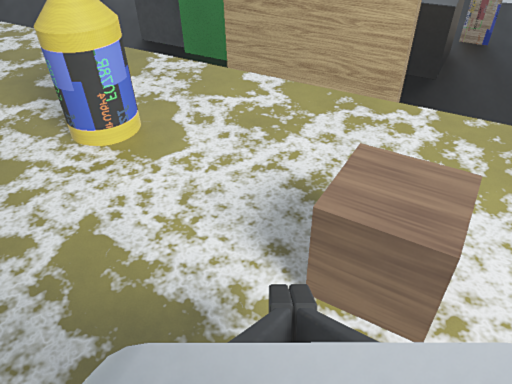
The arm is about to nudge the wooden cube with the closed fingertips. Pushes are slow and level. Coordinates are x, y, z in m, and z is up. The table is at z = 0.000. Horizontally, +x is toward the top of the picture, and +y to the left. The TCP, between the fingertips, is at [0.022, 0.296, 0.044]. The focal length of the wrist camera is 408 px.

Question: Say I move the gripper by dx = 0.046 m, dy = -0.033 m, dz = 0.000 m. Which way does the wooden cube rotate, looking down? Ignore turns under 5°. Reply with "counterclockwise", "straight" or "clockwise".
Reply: clockwise
